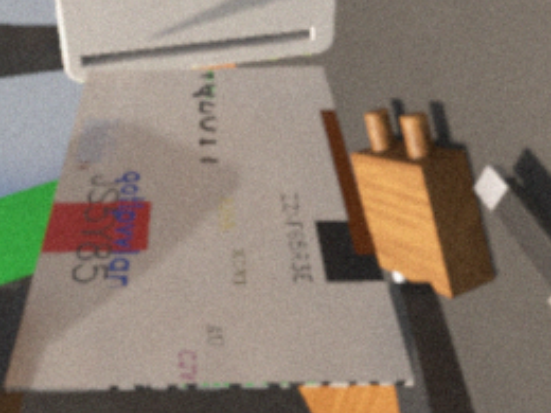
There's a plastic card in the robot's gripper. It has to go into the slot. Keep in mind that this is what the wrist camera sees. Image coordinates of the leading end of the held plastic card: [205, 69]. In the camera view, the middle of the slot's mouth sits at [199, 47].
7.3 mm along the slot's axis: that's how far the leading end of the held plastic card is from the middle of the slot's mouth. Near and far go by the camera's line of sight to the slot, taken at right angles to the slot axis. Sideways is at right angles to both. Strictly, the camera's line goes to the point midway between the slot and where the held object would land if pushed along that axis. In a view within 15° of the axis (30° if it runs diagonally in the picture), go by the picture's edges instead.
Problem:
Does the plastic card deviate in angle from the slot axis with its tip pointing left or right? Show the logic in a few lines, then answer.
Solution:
Tip at [205, 69]
50 mm back along its center line: [206, 210]
If it were straight, that would be at [261, 191]
The difference has a component of 57.9 px left
At about 5.79 px/mm, that's 57.9 / 5.79 = 10.0 mm
Its rear end leans asin(10.0 / 50) = 12° that way, so its tip points right
=> Right

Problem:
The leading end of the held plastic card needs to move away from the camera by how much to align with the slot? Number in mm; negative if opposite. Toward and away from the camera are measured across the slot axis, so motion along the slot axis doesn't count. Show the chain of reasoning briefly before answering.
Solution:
Tip at [205, 69], slot at [199, 47]
Gap along the axis ≈ 7.3 mm
Pushed straight in, it lands at [199, 57]
Its miss has a component of 8.4 px away from the camera
Scale that way ≈ 3.77 px/mm
Offset = 8.4 / 3.77 = 2.2 mm
=> -2.2

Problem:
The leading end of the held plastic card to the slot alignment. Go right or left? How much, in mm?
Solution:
Right, 1.1 mm

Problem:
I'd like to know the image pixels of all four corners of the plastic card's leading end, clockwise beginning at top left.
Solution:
[93, 70], [316, 65], [316, 69], [94, 73]

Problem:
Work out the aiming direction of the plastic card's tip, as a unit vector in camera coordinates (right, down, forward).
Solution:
[0.00, -0.51, 0.86]
